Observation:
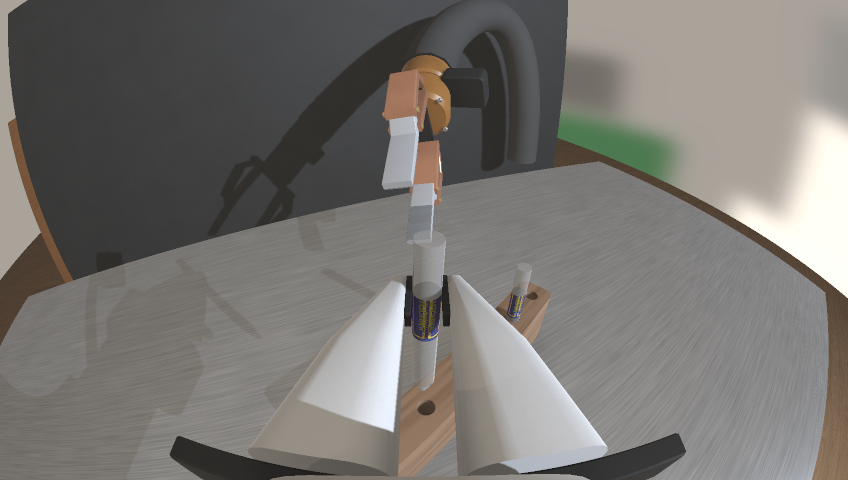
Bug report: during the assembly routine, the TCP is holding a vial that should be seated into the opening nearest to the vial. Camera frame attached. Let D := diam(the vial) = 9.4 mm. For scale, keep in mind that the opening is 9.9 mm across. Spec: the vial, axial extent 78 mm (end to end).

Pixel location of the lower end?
[422, 388]

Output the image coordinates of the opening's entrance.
[426, 407]

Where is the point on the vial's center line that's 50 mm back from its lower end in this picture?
[426, 310]

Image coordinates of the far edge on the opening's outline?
[426, 399]

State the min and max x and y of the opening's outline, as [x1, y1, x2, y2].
[416, 399, 435, 415]

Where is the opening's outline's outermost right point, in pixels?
[435, 407]

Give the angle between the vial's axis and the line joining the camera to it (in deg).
32°

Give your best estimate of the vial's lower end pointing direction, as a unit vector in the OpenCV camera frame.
[-0.03, 0.85, 0.53]

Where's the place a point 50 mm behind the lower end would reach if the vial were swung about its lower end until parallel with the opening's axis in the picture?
[422, 309]

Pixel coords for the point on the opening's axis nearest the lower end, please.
[426, 378]

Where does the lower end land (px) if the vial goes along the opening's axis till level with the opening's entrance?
[422, 416]

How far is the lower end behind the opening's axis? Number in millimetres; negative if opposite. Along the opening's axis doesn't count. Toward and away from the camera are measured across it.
-5.8

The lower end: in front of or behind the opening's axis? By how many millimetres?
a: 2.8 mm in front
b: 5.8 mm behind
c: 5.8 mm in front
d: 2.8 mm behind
c

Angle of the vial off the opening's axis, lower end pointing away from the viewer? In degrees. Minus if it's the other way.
0

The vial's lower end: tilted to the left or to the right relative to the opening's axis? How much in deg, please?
Left, 1°
